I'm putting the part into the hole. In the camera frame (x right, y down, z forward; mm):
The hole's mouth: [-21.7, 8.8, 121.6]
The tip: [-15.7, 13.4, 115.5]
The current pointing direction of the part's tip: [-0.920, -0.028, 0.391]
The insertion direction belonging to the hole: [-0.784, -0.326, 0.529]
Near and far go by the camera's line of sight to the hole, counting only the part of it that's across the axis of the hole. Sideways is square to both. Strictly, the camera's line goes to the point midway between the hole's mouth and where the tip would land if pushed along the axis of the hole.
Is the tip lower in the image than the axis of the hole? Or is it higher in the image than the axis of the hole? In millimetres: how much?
Lower, 2 mm

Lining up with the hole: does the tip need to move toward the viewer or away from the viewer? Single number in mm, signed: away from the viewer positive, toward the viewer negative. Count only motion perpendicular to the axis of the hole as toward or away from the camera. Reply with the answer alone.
1

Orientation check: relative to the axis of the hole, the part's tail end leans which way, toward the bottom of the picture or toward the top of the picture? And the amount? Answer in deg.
Up, 20°

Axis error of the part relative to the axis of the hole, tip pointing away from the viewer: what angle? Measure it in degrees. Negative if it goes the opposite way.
-4
